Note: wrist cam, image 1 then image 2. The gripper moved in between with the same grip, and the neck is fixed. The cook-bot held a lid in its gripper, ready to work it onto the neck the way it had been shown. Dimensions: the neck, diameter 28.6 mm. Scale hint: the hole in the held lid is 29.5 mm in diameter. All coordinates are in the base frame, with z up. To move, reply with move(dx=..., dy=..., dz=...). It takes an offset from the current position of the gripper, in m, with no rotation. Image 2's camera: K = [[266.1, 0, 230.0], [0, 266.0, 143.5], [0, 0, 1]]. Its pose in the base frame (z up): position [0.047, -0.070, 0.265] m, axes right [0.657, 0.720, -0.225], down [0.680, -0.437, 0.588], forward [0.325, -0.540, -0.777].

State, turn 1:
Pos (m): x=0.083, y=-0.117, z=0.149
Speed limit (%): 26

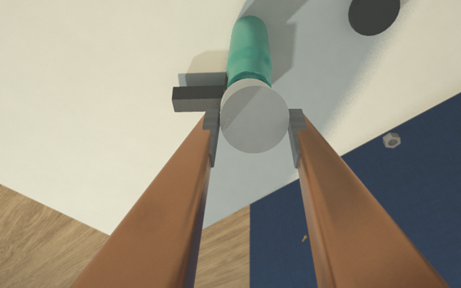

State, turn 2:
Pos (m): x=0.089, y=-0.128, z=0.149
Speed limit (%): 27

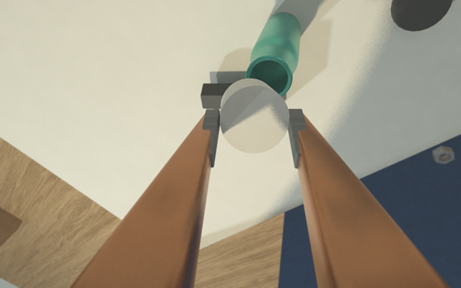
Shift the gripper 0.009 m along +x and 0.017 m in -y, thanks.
move(dx=0.009, dy=-0.017, dz=0.000)
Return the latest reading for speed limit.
27%
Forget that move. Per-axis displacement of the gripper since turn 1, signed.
x=0.006, y=-0.011, z=0.000
